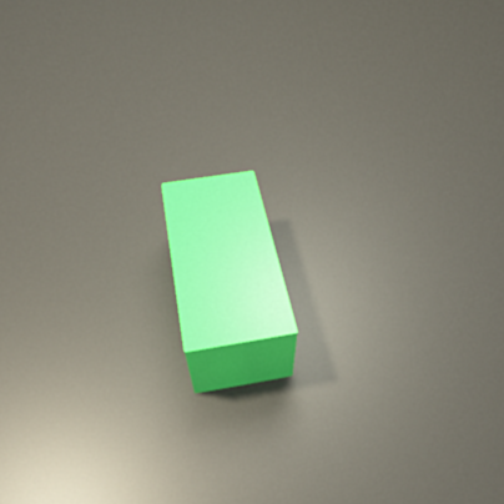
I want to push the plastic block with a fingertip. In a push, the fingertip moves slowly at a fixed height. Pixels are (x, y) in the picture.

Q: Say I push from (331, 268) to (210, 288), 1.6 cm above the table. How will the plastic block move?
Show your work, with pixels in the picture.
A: In the picture, it goes mostly left.
The center of mass is at (225, 276). Projected to the push's height, it's at (226, 285).
The push's line passes through the center of mass.
Pushing left, through the center of mass, slides it with almost no turn.
Answer: It slides along with almost no turn.
